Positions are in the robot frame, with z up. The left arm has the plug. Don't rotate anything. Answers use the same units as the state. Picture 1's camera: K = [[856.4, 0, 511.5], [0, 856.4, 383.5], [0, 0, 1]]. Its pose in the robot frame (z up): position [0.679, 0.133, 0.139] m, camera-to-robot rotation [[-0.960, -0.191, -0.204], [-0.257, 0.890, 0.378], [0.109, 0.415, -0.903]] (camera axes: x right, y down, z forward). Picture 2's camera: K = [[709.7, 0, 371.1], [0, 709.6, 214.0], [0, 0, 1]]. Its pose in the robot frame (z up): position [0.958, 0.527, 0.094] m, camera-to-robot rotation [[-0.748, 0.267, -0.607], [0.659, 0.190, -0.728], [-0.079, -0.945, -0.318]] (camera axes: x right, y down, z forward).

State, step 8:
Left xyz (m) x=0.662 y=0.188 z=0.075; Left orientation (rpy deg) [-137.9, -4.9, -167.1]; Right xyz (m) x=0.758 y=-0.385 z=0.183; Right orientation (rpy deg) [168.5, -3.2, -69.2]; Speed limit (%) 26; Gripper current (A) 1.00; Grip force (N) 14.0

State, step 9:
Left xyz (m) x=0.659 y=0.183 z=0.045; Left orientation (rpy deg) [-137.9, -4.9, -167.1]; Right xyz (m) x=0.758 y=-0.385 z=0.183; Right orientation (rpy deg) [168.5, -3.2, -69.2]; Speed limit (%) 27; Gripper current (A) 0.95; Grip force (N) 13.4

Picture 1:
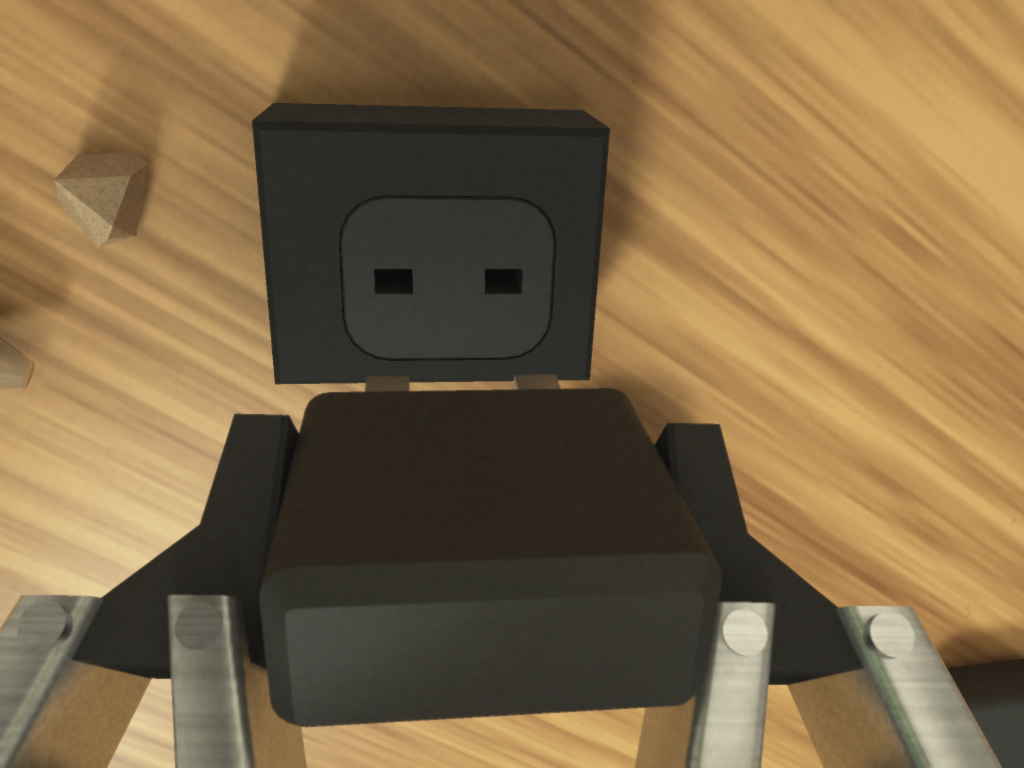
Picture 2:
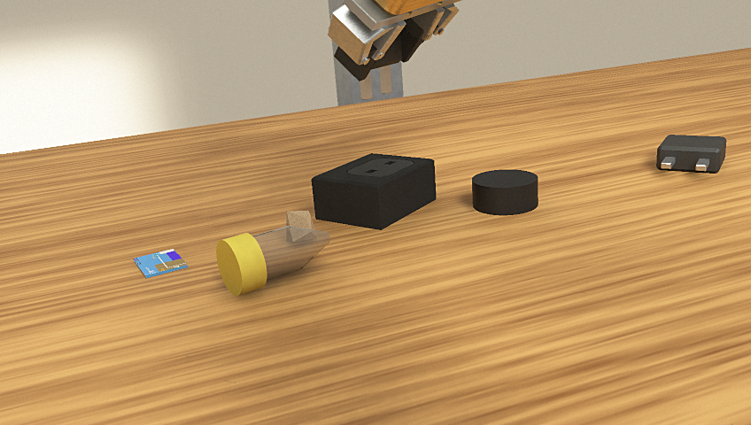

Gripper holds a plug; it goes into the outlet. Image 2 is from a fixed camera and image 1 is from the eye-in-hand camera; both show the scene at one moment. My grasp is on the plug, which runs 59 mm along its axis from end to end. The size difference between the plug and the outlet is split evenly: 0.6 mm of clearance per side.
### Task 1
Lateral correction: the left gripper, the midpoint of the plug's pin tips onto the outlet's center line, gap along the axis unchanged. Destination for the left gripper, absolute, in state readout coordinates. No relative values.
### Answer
x=0.659 y=0.182 z=0.045
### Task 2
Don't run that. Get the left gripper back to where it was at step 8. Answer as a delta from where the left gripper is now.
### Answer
x=0.003 y=0.005 z=0.030
